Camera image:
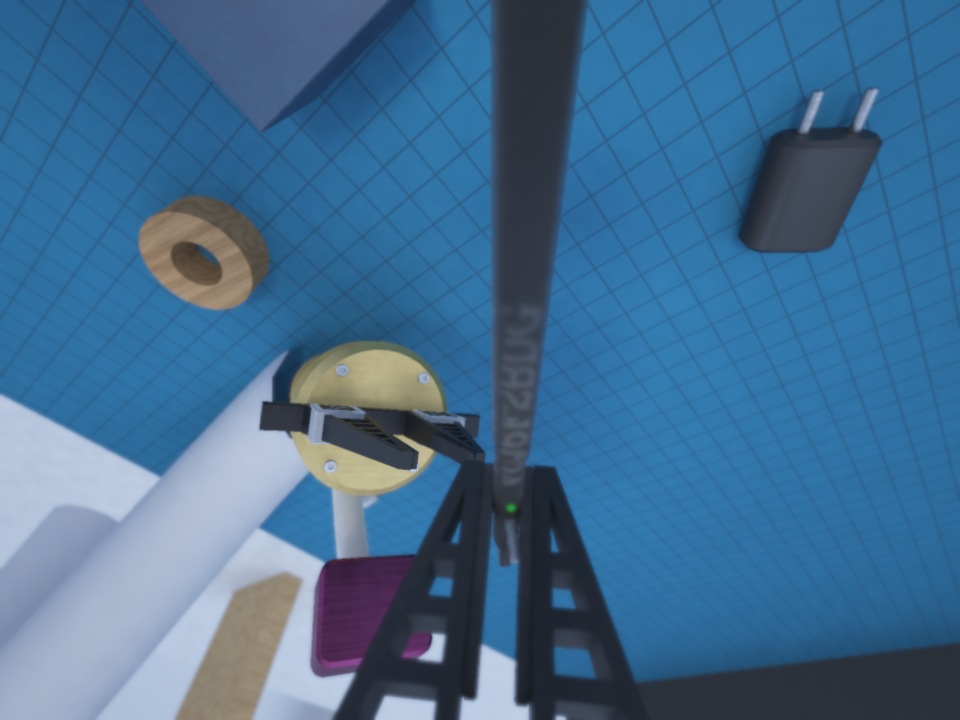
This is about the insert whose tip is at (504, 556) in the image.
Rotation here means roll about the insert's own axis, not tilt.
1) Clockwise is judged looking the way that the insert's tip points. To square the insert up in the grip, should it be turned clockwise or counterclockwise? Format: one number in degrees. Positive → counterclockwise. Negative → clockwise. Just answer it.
-11
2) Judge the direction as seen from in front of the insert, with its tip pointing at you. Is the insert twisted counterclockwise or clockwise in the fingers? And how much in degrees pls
Clockwise, 11°
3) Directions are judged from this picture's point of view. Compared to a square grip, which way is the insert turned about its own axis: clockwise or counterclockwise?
Counterclockwise
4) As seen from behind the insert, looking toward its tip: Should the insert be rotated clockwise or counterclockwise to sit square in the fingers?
Clockwise
